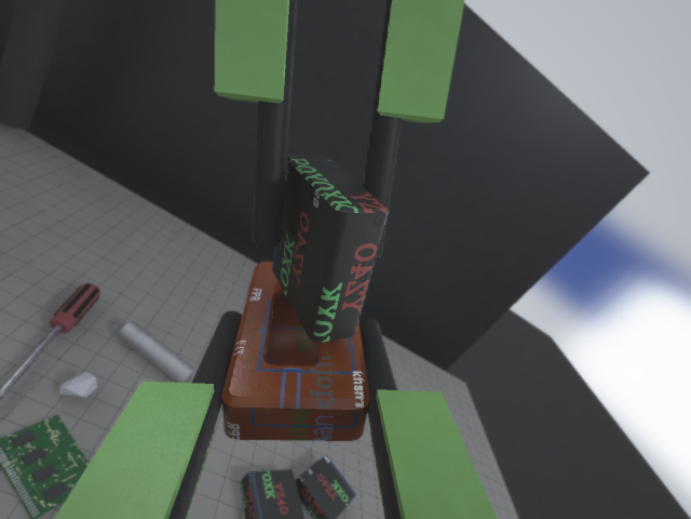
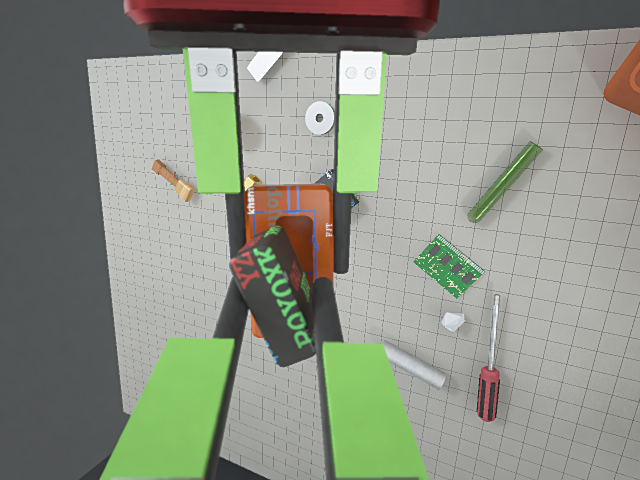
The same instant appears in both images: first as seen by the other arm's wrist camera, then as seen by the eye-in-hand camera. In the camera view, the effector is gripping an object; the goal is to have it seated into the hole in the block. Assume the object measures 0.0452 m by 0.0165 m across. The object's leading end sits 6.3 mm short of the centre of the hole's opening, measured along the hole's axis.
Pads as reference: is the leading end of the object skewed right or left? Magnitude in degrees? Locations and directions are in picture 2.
Right, 5 deg
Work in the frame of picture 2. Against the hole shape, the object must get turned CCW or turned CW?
CW
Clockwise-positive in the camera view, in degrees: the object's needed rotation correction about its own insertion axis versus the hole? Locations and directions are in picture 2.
22°
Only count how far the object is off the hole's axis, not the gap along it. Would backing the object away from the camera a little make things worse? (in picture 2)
Yes
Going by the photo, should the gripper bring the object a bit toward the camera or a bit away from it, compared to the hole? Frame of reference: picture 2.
A bit toward the camera, 3 mm.
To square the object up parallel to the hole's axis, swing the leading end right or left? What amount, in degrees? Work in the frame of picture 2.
Left, 5 deg
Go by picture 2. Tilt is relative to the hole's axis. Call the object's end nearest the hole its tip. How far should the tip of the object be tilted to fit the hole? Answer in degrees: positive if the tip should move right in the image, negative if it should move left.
-5°
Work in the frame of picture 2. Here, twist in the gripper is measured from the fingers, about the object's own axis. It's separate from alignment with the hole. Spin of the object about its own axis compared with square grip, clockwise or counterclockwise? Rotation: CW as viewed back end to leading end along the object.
Counterclockwise
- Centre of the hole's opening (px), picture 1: (295, 317)
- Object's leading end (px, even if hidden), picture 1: (309, 299)
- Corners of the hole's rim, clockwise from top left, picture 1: (274, 280), (320, 282), (321, 366), (261, 364)
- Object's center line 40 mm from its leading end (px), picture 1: (329, 195)
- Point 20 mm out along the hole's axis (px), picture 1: (298, 270)
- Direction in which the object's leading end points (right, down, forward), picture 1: [-0.19, 0.85, 0.49]
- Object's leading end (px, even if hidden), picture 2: (285, 272)
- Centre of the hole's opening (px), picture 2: (295, 263)
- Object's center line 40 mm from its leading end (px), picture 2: (275, 303)
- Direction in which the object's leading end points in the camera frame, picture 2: [0.00, -0.20, 0.98]
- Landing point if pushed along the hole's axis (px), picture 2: (285, 269)
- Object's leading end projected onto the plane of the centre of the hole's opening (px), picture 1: (308, 313)
